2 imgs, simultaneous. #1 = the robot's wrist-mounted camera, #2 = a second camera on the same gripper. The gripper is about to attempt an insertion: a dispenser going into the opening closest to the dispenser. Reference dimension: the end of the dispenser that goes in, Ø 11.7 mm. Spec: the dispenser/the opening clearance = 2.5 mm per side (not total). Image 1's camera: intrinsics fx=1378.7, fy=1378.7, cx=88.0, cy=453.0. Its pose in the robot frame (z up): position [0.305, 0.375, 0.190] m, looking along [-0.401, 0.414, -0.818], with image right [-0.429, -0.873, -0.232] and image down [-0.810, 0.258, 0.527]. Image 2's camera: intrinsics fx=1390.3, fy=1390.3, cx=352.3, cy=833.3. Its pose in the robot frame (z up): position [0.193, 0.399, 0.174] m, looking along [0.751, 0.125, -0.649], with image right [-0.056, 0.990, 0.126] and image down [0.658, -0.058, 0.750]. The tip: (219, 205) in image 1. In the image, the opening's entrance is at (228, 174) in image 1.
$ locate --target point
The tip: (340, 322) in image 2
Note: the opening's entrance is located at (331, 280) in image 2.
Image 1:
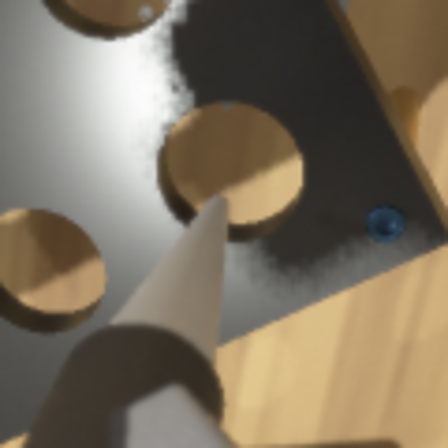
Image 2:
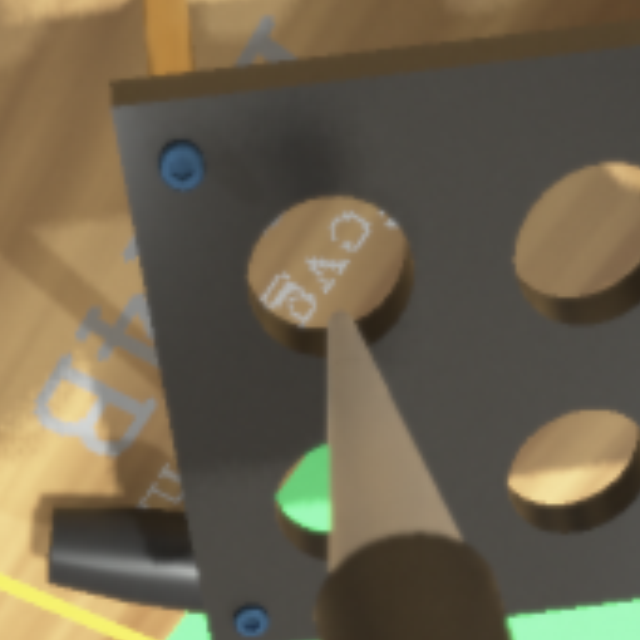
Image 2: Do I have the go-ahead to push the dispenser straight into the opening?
Yes. It's lined up and straight, so push it straight in.
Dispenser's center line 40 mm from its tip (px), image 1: (146, 384)
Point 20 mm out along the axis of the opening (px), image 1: (199, 245)
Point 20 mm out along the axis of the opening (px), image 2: (356, 389)
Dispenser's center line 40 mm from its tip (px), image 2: (402, 587)
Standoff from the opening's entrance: 9 mm
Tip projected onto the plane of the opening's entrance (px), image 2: (329, 278)
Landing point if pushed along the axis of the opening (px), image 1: (231, 176)
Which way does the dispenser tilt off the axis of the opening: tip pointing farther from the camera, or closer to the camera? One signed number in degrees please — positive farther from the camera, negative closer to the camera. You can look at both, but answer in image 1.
0
